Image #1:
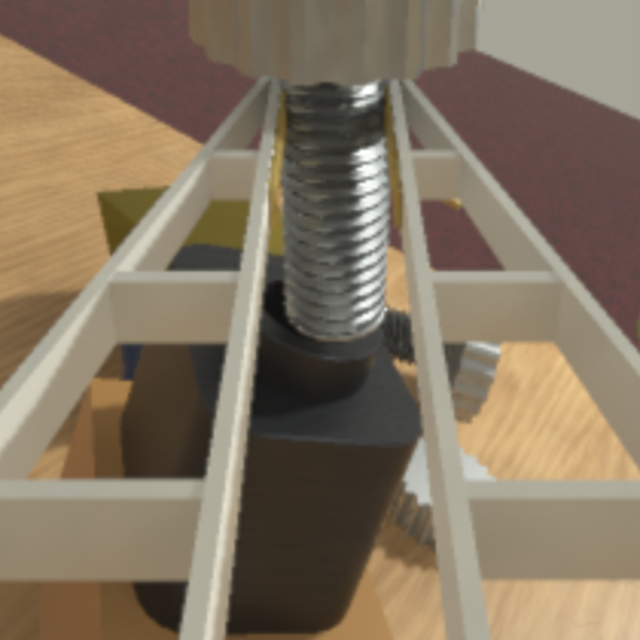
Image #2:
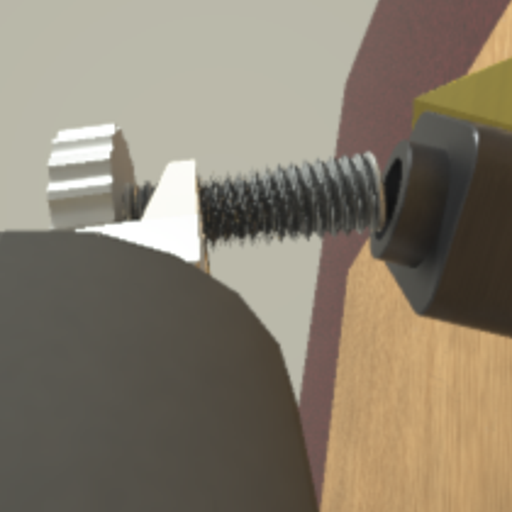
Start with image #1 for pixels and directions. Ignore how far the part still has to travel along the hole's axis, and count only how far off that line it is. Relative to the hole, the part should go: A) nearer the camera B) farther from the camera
B
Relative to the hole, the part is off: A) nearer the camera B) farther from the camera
A
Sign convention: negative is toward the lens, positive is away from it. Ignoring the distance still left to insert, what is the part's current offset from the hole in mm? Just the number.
-5
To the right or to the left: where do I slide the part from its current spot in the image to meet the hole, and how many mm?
To the left, 5 mm
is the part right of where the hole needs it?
yes
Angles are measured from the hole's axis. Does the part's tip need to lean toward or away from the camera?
It needs to lean toward the camera.
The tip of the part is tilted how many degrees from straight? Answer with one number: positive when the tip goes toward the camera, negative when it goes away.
-13°
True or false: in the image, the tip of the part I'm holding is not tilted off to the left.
True
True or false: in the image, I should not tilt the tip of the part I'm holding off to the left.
False
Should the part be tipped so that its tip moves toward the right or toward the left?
Its tip should move toward the left.
